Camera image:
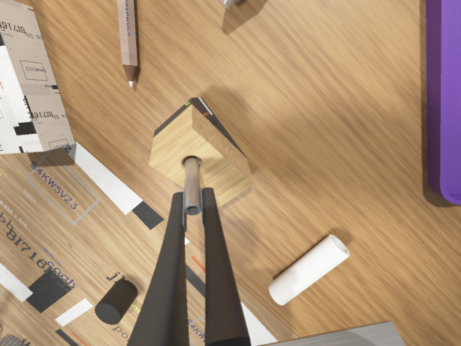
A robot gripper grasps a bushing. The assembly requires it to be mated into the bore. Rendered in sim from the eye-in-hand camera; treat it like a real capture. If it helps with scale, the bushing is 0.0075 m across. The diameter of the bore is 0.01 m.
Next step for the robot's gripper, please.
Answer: It's lined up and straight, so guide it straight in.
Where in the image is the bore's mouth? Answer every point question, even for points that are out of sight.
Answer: (192, 163)
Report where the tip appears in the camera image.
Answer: (192, 163)
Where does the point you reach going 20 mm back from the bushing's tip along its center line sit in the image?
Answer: (192, 191)
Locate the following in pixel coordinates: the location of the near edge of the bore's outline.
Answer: (191, 156)
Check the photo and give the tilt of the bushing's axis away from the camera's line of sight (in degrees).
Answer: 39.1
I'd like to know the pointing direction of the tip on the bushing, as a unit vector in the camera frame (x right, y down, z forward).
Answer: [-0.13, -0.66, 0.74]
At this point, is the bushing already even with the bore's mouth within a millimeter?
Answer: Yes
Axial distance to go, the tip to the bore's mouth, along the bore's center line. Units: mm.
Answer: 0.2 mm
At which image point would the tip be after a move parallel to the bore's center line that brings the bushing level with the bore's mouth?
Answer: (192, 163)
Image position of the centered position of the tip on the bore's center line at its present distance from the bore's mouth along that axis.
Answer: (192, 164)
